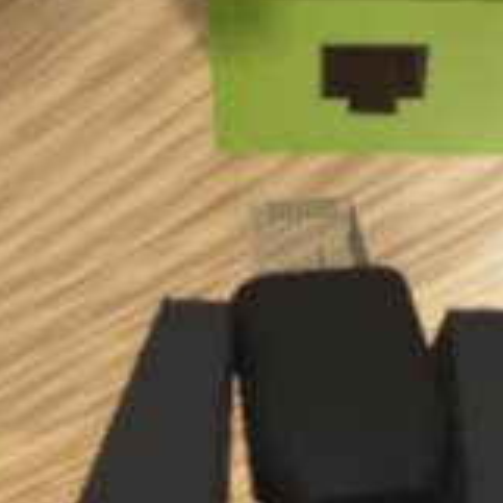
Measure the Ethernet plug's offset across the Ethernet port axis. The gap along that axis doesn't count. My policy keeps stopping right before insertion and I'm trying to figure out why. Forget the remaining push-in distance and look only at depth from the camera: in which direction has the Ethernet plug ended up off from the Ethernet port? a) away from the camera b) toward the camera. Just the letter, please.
a

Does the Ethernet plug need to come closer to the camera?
Yes.

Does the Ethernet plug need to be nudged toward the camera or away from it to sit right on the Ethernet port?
Toward it

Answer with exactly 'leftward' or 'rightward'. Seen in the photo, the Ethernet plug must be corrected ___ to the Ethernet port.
rightward

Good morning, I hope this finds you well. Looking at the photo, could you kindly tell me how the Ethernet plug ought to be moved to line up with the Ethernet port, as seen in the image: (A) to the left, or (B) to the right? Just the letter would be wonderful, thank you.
B

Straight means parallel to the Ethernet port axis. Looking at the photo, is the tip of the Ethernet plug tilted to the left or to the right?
To the left.
